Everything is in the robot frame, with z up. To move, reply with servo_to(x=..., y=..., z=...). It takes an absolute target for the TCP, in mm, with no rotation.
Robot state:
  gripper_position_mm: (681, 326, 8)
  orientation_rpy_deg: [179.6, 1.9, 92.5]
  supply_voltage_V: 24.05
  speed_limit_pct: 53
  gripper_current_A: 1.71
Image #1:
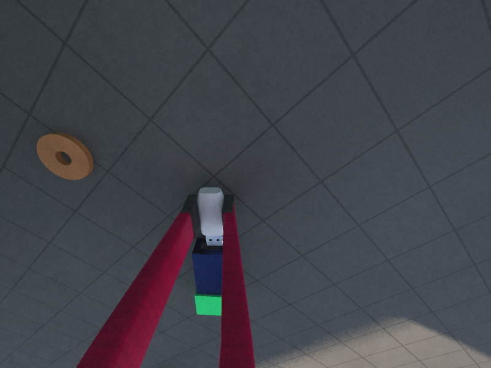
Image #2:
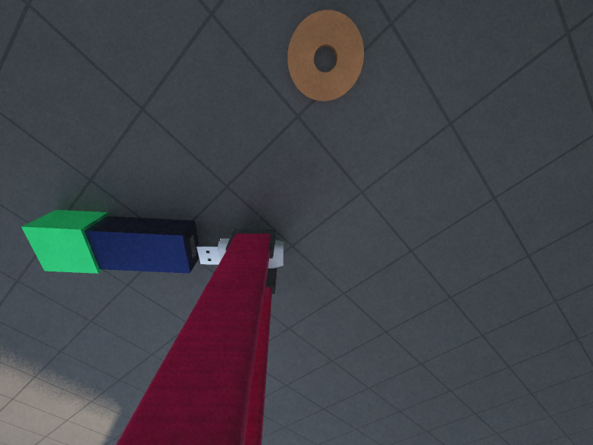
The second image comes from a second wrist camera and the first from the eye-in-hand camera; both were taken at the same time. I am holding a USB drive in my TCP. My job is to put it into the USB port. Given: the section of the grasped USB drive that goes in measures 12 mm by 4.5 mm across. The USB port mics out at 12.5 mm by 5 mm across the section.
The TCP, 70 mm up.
servo_to(x=681, y=326, z=78)
